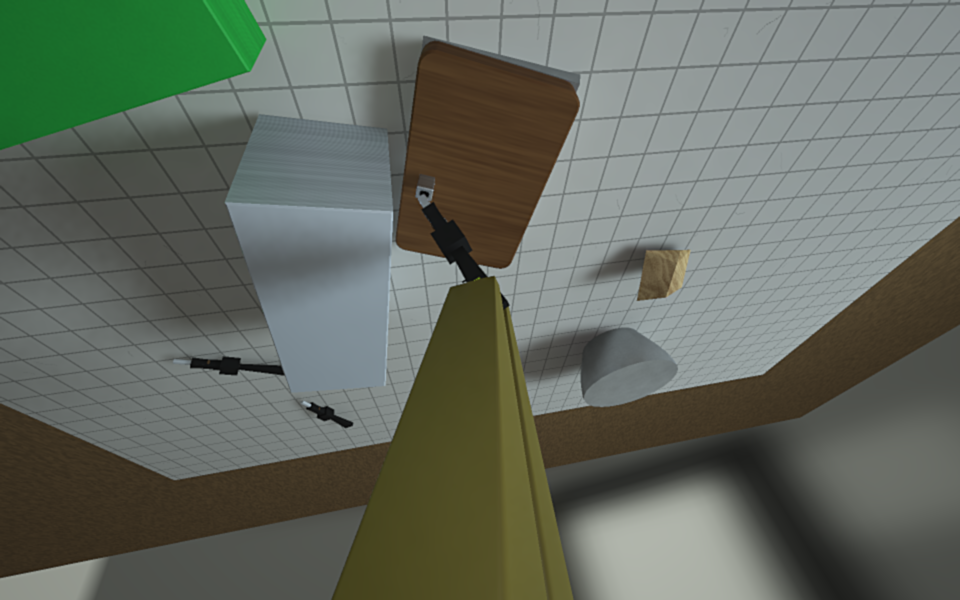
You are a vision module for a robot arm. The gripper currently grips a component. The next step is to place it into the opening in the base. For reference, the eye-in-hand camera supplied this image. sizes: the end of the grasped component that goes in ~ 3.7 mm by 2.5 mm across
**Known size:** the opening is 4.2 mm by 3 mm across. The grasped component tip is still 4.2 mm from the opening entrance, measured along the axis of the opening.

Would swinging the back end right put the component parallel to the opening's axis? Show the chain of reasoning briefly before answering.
Tip at (421, 197)
50 mm back along its center line: (470, 269)
If it were straight, that would be at (406, 277)
The difference has a component of 61.0 px right
At about 2.81 px/mm, that's 61.0 / 2.81 = 21.7 mm
Its back end leans asin(21.7 / 50) = 26° that way, so its tip points left
=> No
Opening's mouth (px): (424, 194)
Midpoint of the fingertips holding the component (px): (480, 294)
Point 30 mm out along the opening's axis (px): (416, 235)
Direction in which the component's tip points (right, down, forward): [-0.44, -0.68, 0.58]
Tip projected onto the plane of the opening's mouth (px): (422, 192)
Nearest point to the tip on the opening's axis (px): (423, 199)
